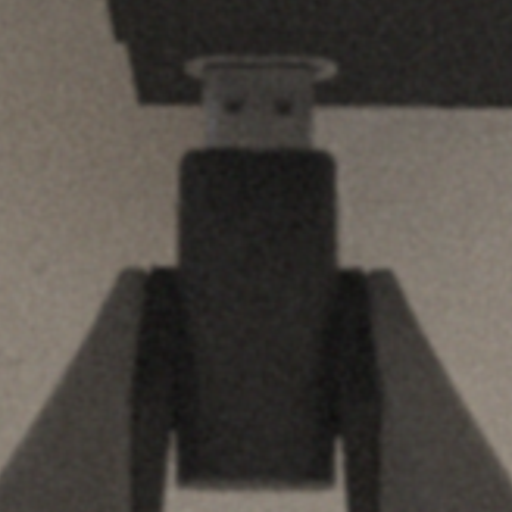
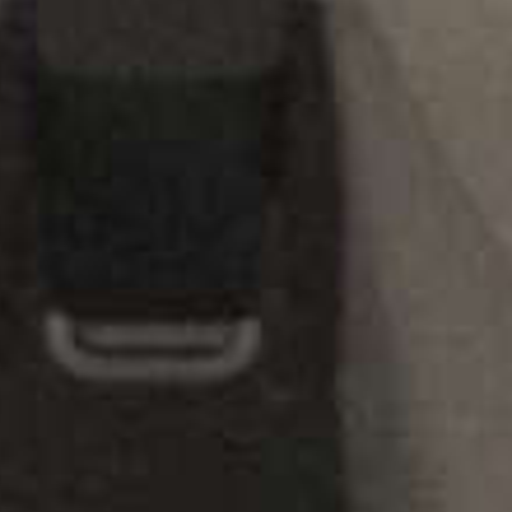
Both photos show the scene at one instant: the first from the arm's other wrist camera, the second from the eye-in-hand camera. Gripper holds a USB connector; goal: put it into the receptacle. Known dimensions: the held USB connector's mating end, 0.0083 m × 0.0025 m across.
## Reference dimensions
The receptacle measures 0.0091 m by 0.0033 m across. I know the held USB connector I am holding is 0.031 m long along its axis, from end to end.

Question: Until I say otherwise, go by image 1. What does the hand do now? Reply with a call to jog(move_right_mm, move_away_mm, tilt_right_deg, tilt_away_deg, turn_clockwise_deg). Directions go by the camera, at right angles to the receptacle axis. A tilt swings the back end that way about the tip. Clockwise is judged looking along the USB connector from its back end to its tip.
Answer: jog(0.2, -0.1, 0, 0, 0)
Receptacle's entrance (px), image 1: (261, 68)
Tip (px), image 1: (258, 70)
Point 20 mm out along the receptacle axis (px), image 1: (259, 332)
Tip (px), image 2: (157, 328)
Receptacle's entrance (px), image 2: (153, 330)
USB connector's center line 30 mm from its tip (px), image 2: (159, 18)
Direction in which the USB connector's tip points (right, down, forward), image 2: [-0.01, 0.66, 0.75]
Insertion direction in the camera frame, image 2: [-0.02, 0.66, 0.75]
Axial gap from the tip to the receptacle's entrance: 0.2 mm
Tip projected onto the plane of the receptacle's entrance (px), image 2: (157, 329)
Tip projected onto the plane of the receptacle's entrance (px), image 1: (258, 69)
